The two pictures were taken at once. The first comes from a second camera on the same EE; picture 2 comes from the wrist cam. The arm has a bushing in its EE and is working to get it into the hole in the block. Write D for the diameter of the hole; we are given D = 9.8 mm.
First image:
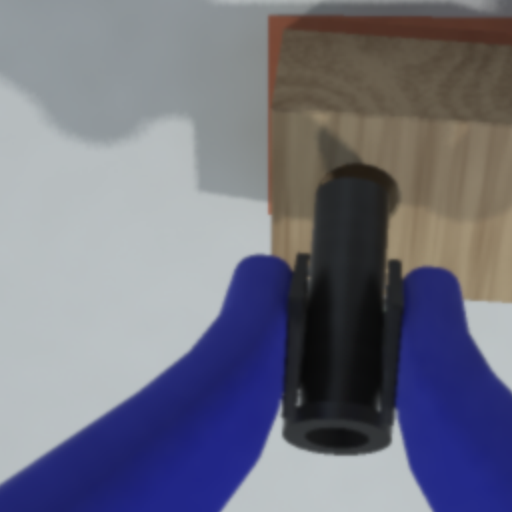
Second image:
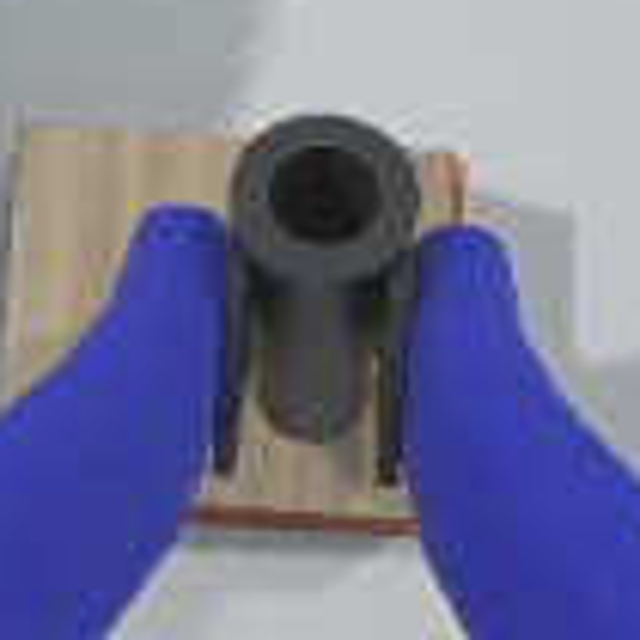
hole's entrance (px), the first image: (359, 196)
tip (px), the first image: (352, 196)
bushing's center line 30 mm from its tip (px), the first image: (337, 435)
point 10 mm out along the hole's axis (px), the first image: (355, 250)
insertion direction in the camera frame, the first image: [0.02, -0.69, 0.72]
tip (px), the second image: (312, 388)
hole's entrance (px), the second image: (305, 353)
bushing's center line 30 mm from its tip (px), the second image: (324, 198)
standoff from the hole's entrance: 3.6 mm
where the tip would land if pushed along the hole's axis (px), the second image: (312, 390)
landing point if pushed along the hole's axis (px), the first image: (353, 178)
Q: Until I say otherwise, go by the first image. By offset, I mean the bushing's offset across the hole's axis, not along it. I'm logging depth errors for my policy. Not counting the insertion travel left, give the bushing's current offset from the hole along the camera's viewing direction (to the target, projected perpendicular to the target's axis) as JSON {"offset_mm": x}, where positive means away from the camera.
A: {"offset_mm": -2.8}
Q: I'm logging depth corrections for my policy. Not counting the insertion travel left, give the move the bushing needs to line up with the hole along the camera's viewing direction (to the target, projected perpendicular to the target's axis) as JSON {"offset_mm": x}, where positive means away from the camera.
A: {"offset_mm": 2.8}
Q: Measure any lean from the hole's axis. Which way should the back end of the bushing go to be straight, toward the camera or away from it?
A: Toward the camera, by 21°.
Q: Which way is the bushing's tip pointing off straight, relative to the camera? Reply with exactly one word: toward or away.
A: toward
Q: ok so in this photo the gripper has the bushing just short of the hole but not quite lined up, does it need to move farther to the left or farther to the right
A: farther to the right
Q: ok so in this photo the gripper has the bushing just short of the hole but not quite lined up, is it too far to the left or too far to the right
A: too far to the left
